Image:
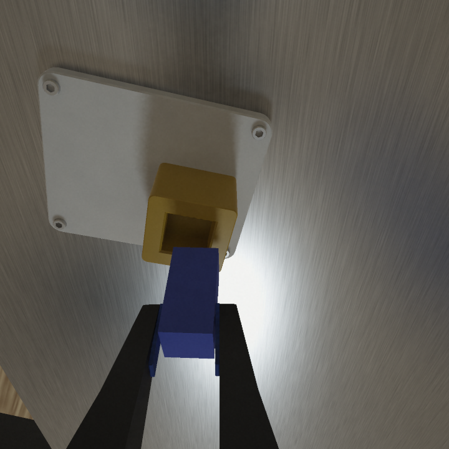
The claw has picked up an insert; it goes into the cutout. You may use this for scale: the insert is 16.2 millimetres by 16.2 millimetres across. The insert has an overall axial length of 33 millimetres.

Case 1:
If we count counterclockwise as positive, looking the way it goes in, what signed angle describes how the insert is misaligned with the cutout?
13°

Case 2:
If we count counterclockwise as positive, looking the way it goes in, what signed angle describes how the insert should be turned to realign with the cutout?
-13°

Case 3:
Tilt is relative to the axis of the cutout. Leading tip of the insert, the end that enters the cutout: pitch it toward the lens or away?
Away

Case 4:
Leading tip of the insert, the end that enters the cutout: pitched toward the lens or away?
Toward the lens

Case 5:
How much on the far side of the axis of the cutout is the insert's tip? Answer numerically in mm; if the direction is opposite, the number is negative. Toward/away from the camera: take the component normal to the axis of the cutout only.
4

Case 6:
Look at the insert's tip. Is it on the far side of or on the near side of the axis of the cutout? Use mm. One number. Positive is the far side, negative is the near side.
4
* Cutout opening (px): (187, 237)
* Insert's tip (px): (197, 262)
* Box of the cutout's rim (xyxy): [160, 214, 215, 259]
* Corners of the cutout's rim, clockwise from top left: (166, 214), (215, 223), (206, 259), (160, 251)
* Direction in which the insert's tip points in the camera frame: [0.04, -0.70, 0.71]

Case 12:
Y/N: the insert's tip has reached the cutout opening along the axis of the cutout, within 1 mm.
No
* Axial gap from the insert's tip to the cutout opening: 9 mm
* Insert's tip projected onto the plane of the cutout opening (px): (198, 246)
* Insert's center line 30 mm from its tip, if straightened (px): (190, 328)
